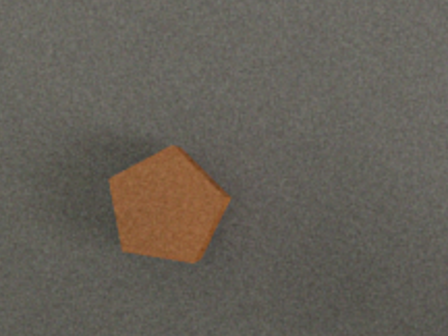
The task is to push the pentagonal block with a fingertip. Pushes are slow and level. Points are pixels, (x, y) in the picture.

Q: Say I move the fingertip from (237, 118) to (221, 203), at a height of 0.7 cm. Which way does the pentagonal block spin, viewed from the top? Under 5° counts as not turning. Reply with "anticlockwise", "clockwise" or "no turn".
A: clockwise
